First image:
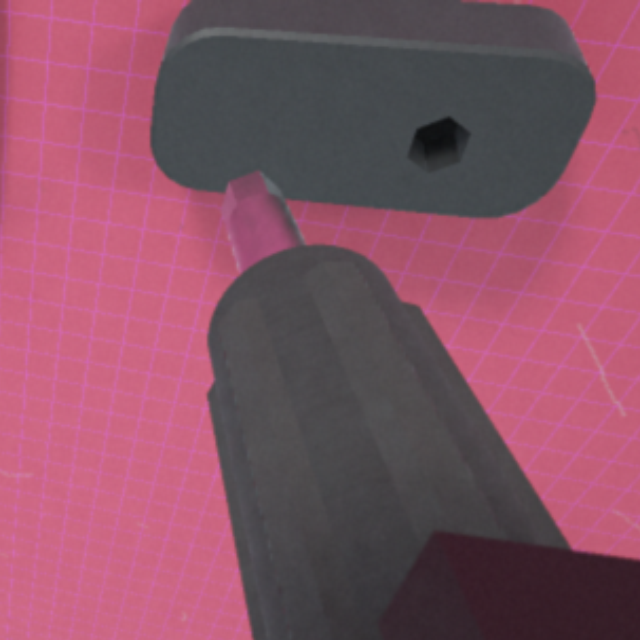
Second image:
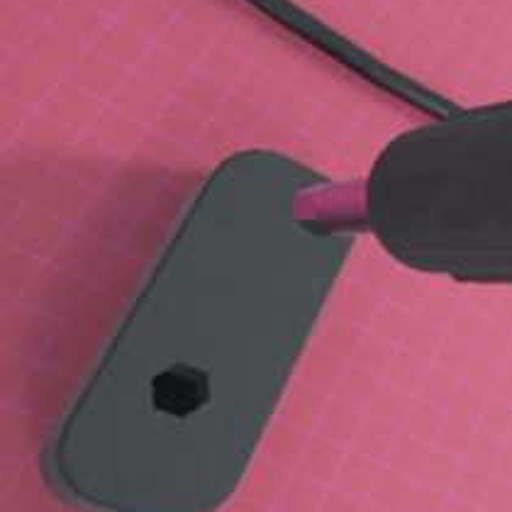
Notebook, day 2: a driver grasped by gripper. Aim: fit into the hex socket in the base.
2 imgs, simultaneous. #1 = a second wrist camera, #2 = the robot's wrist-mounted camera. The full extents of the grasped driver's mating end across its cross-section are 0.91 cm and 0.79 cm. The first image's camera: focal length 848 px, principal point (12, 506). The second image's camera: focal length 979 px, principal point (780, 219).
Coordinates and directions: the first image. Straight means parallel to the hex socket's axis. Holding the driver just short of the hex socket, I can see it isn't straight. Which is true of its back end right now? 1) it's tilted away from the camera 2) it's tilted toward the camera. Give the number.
2
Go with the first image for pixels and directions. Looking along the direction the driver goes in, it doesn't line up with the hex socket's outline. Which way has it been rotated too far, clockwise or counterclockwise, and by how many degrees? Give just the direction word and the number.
clockwise 7
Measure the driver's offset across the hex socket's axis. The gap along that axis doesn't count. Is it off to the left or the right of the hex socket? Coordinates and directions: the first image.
left
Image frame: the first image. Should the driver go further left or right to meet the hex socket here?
right
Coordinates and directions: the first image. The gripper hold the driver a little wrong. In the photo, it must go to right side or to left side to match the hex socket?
Right side
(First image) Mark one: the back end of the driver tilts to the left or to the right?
right
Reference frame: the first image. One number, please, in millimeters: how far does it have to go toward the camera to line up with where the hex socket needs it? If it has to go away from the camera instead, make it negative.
-10.1 mm
